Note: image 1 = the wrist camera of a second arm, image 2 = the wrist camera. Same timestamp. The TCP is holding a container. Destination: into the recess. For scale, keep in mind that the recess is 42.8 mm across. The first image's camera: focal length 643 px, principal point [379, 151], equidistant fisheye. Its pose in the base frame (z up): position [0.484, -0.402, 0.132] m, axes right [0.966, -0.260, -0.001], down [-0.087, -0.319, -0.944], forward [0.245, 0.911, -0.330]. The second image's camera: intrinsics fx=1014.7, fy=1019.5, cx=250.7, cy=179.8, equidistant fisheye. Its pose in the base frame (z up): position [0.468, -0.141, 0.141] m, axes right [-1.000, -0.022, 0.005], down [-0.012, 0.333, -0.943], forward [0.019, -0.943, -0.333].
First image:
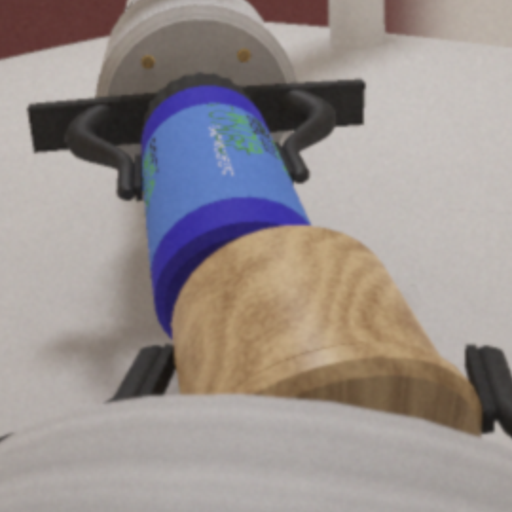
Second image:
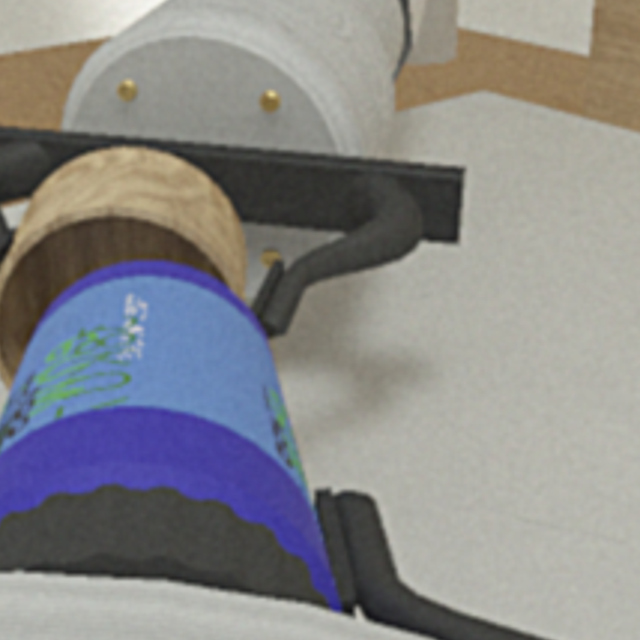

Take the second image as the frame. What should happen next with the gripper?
Swing the container's back end 4° away from the camera, pivoting on its leading end. Move the container 0.0066 m left and 0.0016 m towards the camera. Then guide it straight in.

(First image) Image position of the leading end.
[246, 303]

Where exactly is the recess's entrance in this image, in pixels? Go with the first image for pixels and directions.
[286, 323]

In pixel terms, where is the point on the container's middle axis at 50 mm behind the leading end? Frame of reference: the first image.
[214, 185]

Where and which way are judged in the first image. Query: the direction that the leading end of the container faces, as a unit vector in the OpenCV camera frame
[0.34, 0.47, -0.82]

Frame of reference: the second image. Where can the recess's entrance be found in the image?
[116, 334]

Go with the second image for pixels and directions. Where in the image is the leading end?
[150, 377]

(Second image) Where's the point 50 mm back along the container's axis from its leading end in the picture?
[141, 527]

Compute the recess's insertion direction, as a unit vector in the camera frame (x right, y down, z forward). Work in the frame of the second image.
[-0.05, -0.24, 0.97]

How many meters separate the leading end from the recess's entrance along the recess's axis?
0.0122 m

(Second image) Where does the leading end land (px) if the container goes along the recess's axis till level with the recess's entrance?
[153, 348]

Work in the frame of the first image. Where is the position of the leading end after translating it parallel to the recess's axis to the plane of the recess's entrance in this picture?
[256, 338]
